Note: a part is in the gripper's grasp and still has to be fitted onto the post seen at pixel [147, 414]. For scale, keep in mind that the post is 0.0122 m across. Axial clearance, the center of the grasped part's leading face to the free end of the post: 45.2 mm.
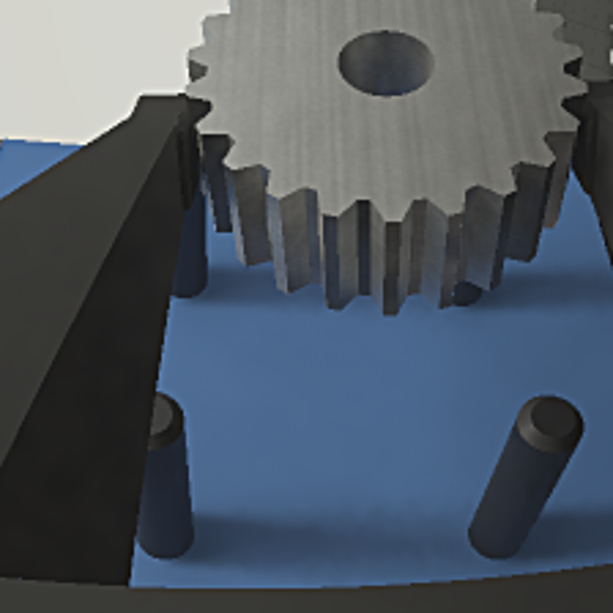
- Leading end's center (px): [383, 161]
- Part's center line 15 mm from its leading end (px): [385, 90]
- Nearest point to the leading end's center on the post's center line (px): [128, 244]
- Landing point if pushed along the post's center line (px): [355, 336]
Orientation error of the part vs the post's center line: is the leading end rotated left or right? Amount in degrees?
5.8 degrees right
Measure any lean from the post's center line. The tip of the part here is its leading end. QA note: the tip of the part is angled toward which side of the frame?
Right
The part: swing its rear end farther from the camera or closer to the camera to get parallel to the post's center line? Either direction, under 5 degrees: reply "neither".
neither
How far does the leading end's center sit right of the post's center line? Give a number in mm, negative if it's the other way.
35.4
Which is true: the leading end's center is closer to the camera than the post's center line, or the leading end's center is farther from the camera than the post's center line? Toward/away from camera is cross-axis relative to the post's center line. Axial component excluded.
Farther
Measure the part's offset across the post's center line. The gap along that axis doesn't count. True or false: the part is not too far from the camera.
False
